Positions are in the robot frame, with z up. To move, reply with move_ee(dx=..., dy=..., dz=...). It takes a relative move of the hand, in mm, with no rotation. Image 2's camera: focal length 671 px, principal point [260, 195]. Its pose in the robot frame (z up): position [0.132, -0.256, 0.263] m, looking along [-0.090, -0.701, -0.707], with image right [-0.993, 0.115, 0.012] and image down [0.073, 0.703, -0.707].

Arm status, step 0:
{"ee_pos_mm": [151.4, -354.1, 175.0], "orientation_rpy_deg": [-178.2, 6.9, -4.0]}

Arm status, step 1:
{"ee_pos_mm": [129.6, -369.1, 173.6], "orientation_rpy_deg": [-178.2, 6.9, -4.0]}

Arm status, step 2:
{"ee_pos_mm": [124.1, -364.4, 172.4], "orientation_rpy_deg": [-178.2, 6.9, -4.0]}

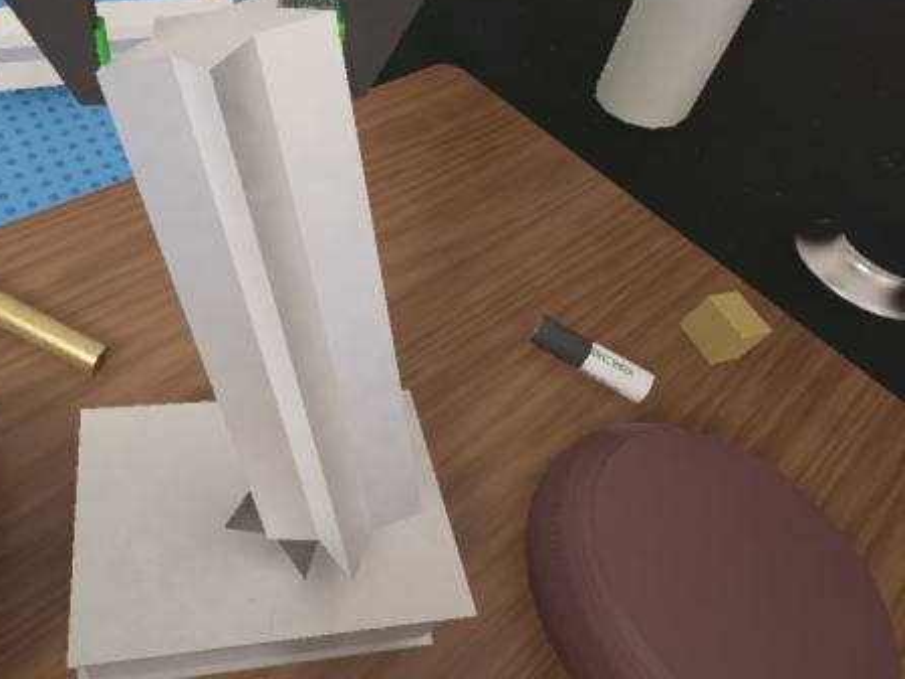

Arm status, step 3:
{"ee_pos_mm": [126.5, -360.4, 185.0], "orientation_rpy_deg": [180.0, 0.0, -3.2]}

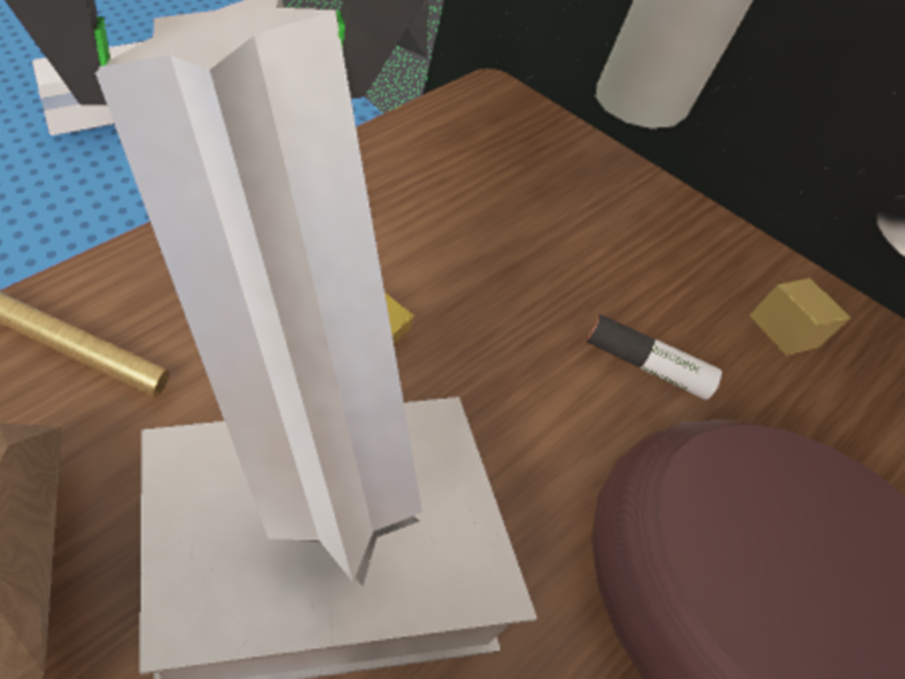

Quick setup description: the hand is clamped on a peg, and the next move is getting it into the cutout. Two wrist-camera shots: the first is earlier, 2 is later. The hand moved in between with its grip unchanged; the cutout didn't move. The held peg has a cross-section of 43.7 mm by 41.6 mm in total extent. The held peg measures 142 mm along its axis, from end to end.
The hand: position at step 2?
[124.1, -364.4, 172.4]

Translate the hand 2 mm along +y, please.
move_ee(dx=0.0, dy=2.0, dz=0.0)
